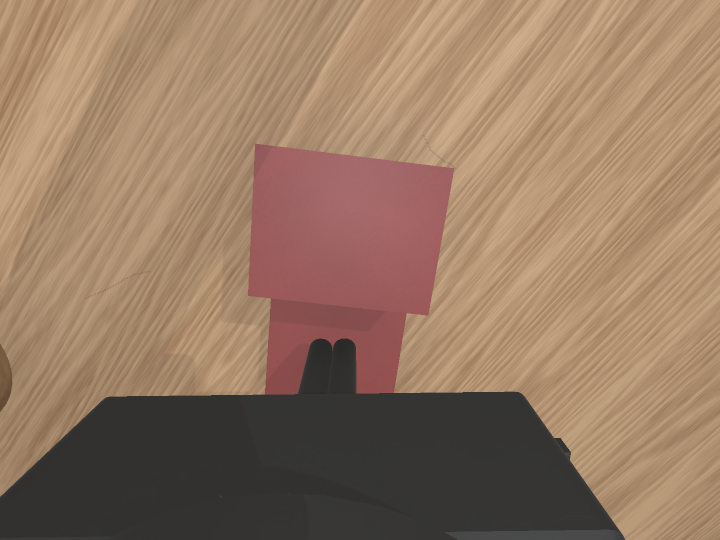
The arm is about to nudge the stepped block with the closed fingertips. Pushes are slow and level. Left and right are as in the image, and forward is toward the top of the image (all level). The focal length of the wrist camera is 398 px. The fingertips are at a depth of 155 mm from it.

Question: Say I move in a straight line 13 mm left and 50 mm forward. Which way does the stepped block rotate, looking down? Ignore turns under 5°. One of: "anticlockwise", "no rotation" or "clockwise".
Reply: clockwise
